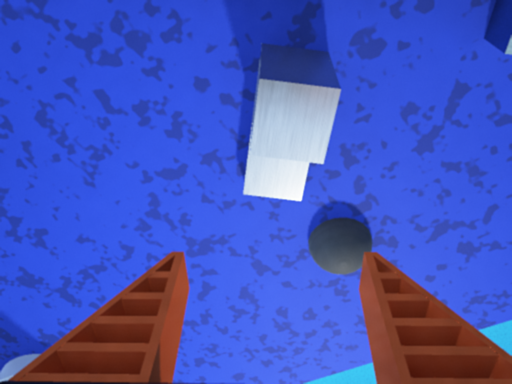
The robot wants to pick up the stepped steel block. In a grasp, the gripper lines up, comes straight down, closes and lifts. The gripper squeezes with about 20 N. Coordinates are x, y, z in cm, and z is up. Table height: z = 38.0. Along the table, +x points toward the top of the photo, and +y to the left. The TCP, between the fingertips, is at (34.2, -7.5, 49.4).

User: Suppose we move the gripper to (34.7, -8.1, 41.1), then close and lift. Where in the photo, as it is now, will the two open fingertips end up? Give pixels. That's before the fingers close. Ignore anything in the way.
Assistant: (229, 129) and (346, 128)

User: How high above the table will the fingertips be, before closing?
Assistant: 3.1 cm

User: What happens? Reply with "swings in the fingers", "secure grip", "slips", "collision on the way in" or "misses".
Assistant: secure grip
